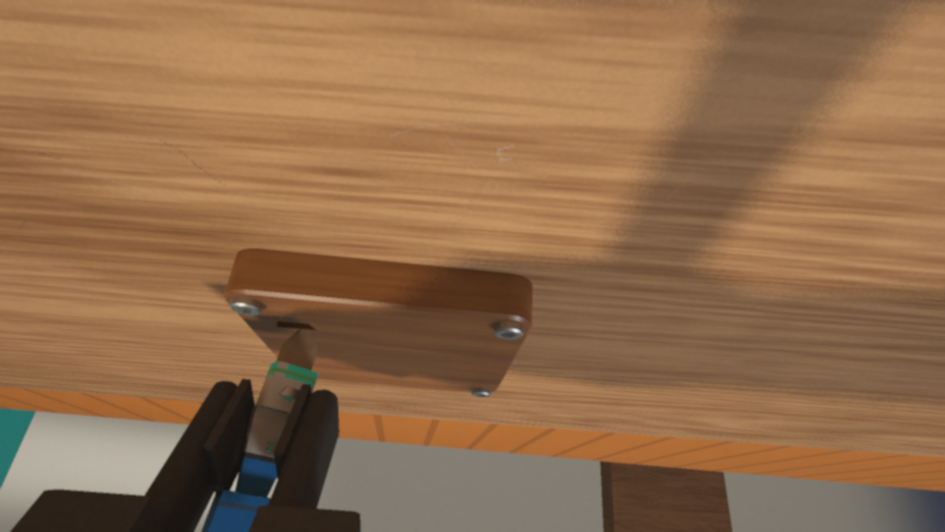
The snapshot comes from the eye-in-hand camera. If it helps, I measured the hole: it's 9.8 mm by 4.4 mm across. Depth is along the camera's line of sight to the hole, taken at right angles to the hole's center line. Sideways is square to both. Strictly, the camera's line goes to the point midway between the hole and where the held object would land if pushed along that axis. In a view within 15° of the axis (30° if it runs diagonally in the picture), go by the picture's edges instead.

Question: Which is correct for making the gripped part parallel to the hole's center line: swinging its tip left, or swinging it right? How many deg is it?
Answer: Left, 6°
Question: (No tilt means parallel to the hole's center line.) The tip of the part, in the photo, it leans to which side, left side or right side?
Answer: right
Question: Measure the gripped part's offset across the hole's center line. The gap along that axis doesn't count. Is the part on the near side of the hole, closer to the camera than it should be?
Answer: Yes
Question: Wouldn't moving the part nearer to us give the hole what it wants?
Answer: No
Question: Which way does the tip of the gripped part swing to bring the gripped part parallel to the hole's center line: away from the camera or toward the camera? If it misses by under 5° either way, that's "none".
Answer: none
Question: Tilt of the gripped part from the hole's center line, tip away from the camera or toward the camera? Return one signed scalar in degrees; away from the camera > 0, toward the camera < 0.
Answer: -3
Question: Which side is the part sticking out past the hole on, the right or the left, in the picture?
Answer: right
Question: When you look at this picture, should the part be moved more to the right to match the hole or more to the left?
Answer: left
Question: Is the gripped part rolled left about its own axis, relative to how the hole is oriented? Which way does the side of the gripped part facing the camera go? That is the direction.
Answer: No
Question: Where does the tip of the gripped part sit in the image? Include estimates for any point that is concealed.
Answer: x=307, y=331
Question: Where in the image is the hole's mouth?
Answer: x=294, y=325
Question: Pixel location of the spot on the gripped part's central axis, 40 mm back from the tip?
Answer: x=243, y=515
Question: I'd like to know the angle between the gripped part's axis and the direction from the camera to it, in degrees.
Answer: 75°
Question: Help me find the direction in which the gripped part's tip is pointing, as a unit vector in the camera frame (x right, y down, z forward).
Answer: [0.18, -0.88, 0.45]
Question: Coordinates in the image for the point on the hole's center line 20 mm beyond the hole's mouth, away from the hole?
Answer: x=274, y=408
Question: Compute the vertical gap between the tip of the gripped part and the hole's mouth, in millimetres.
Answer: 2.0 mm
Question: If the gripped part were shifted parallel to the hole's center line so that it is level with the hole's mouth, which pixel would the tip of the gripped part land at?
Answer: x=309, y=323
